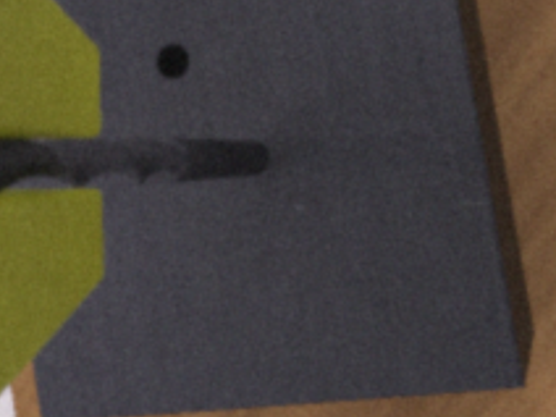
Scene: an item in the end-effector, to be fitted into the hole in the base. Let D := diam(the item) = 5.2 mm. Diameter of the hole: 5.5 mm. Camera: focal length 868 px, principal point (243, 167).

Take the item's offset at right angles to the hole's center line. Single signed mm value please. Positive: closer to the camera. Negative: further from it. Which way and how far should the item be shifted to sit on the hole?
-17.3
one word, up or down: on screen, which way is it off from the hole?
down
